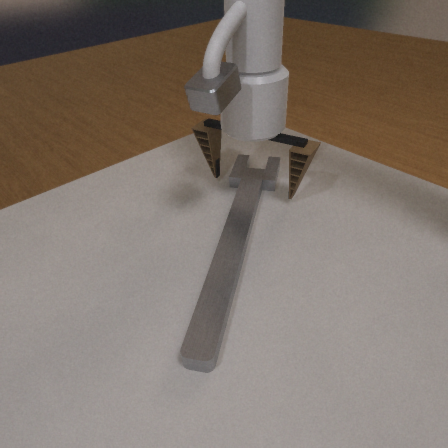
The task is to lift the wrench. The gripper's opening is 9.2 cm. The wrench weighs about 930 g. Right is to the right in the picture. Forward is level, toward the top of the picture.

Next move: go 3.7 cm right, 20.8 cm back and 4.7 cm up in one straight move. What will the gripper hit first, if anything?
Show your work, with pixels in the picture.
Path of the gripper's tip: (252, 186) to (329, 296)
Height above the table: 0.9 cm to 5.5 cm
Nothing is in the way.
Answer: Nothing
